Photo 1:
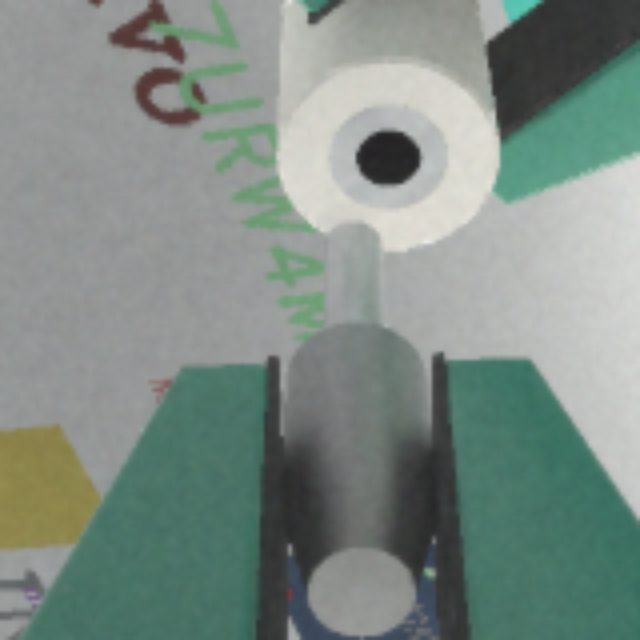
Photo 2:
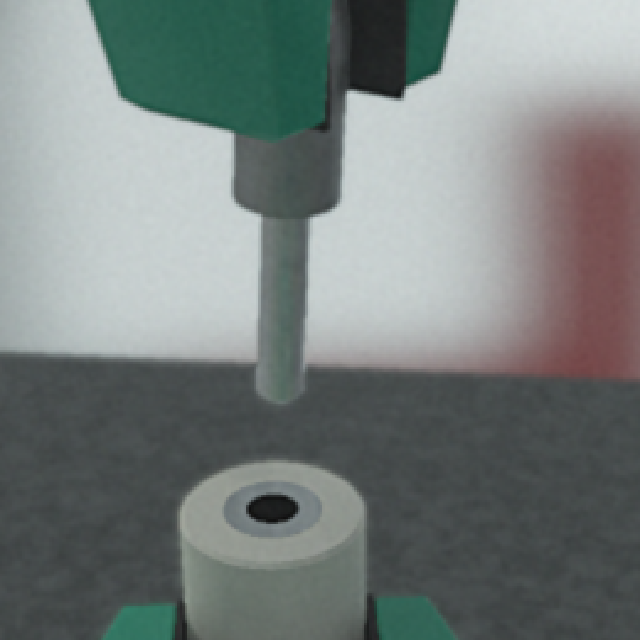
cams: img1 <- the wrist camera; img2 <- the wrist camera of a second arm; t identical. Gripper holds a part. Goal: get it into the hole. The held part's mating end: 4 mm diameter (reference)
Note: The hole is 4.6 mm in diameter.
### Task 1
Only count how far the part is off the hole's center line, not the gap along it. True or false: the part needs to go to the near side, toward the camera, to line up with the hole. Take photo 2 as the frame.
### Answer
True
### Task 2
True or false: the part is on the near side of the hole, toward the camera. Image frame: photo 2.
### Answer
False
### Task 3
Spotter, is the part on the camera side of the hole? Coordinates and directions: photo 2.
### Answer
No
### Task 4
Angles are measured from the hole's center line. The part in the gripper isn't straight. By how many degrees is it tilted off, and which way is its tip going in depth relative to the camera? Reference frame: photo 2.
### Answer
2°, tip away from the camera
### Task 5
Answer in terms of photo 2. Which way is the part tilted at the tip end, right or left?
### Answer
Left
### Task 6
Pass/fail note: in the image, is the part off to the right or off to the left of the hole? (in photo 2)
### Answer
Off to the right
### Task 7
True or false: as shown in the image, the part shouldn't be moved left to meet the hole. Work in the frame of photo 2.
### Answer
False
